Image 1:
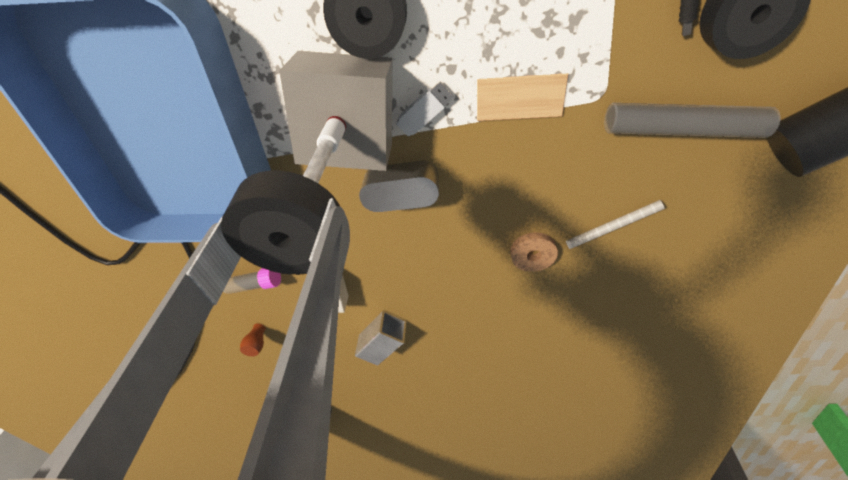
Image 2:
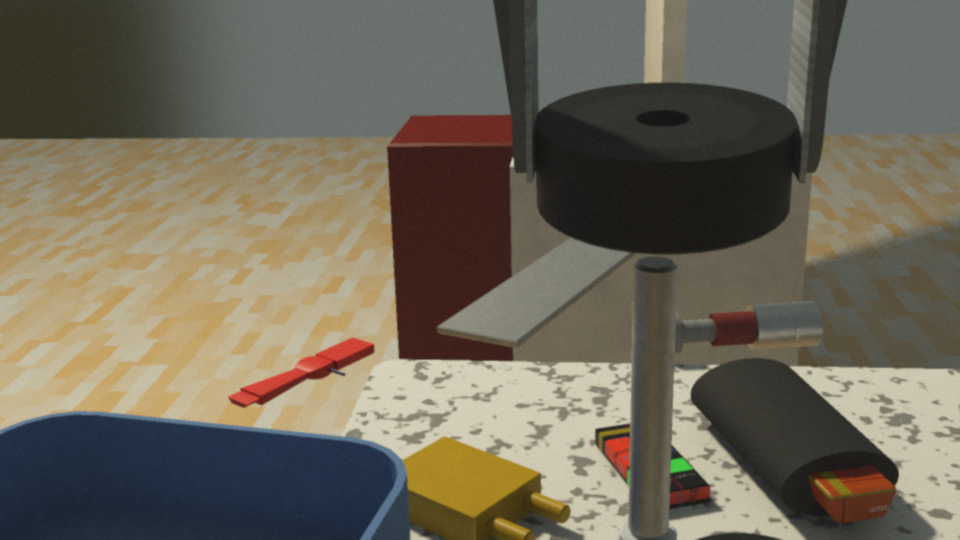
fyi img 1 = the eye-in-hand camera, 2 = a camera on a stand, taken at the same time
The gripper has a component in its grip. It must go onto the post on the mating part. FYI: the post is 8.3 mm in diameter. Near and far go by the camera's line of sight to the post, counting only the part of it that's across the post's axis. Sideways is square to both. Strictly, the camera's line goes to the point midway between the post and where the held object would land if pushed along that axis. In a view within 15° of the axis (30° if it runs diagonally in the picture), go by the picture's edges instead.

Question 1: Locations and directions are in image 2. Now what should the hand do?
Swing the component's back end 6 deg away from the camera, pivoting on its leading end. Shift the component 1 mm left and 4 mm towards the camera. Then slide it straight on.
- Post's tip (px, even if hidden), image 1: (298, 205)
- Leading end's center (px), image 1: (290, 211)
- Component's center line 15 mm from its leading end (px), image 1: (281, 236)
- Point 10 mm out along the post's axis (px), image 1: (292, 218)
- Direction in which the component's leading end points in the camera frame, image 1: [0.04, -0.73, 0.68]
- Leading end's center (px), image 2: (661, 204)
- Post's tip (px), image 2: (655, 261)
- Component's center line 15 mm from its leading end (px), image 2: (662, 128)
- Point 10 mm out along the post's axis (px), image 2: (657, 211)
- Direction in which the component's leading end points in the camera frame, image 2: [0.05, 0.90, 0.43]
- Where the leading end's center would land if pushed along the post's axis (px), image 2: (659, 255)
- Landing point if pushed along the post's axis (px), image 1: (297, 198)
